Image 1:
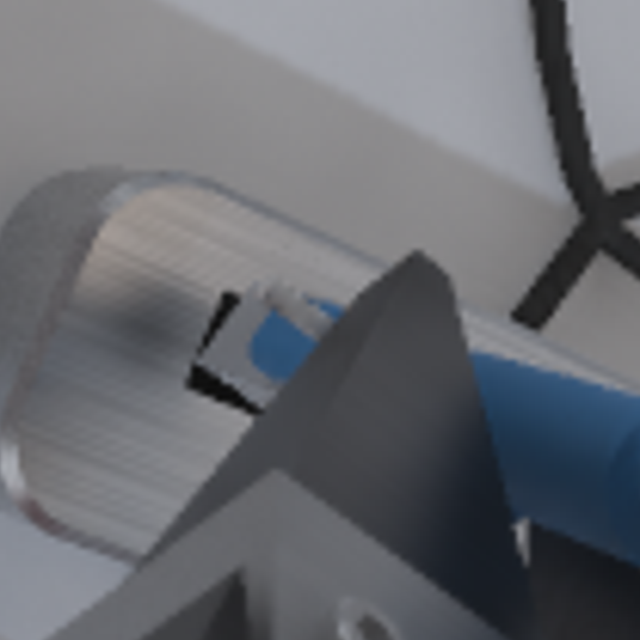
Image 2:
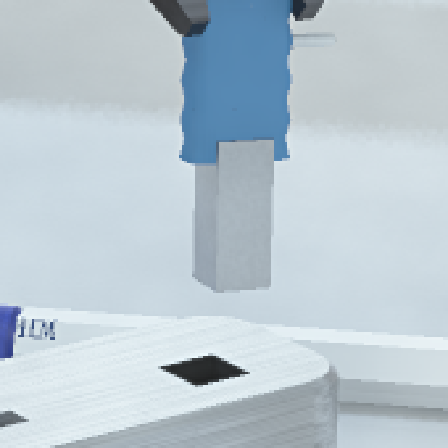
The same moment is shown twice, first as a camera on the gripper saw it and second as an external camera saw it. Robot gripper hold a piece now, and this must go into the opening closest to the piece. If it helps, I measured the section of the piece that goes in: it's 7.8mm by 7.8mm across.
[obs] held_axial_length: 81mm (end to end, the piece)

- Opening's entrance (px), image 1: (250, 357)
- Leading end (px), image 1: (262, 348)
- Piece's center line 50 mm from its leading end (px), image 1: (541, 445)
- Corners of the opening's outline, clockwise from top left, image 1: (224, 288), (314, 328), (275, 425), (183, 387)
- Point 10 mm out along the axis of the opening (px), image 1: (300, 367)
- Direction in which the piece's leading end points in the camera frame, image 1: [-0.48, -0.12, 0.87]
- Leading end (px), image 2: (231, 283)
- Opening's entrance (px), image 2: (204, 370)
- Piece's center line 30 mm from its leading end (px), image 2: (236, 59)
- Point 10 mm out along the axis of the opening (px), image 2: (204, 298)
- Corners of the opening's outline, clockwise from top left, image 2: (157, 367), (212, 354), (251, 373), (196, 386)
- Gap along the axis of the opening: 11 mm
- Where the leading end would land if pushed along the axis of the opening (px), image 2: (230, 364)
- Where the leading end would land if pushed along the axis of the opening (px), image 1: (206, 337)

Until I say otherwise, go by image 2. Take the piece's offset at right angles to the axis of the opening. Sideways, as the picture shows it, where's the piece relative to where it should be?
Too far right

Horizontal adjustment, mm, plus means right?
-3 mm

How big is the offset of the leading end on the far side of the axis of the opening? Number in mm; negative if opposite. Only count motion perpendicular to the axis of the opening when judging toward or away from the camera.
+2

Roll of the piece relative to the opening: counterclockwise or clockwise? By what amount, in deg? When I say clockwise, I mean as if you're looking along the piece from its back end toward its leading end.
Clockwise, 13°

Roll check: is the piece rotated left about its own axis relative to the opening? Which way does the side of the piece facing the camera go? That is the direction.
Yes

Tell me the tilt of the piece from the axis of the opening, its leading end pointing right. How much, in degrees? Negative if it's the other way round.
-1

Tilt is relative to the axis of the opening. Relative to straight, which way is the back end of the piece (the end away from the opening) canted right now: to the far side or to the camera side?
Far side
